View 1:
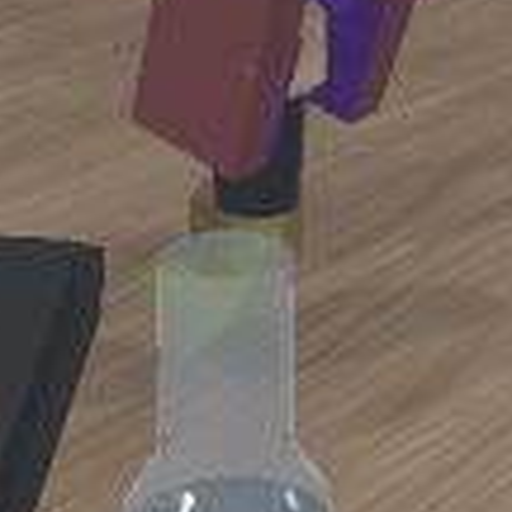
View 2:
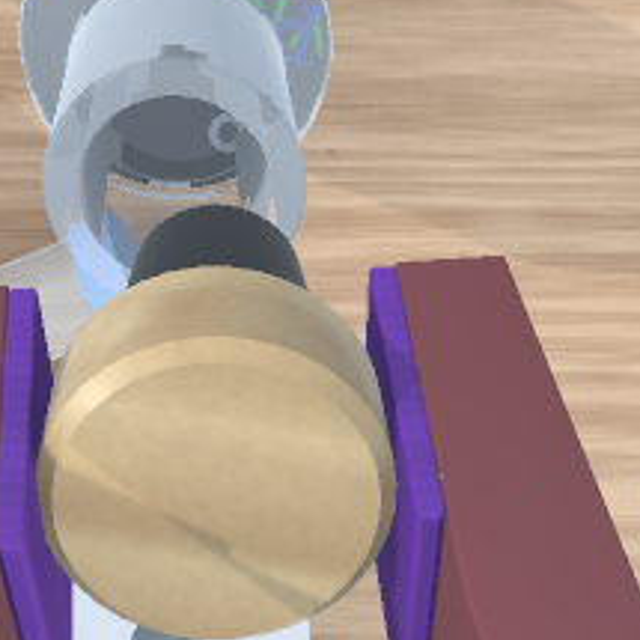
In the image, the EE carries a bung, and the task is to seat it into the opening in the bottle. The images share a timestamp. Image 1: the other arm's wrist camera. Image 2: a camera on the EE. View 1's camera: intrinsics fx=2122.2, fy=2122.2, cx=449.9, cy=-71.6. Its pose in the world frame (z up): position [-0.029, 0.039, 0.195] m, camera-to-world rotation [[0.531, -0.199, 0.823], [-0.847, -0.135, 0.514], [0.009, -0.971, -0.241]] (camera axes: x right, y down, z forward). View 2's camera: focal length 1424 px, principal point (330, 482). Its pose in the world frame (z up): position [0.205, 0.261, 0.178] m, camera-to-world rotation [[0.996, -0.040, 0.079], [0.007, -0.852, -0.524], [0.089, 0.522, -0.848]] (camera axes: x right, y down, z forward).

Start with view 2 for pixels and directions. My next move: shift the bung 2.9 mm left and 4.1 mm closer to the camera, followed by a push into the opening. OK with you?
Yes. It's already straight, so go ahead.
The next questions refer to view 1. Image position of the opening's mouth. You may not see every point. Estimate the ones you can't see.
(224, 255)
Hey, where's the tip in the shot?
(257, 201)
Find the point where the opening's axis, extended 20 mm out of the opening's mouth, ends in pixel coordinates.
(221, 127)
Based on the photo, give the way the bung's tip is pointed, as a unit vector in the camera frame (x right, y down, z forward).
[-0.01, 0.96, 0.26]
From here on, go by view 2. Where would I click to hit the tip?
(217, 285)
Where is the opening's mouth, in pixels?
(175, 191)
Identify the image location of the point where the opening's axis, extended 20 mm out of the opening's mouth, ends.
(174, 299)
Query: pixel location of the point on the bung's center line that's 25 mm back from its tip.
(217, 463)
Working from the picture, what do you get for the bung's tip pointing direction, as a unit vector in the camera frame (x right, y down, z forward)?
[-0.07, -0.53, 0.84]
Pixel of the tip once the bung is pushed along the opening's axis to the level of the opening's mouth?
(215, 241)
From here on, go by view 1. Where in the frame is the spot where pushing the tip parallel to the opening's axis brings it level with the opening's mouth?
(258, 254)
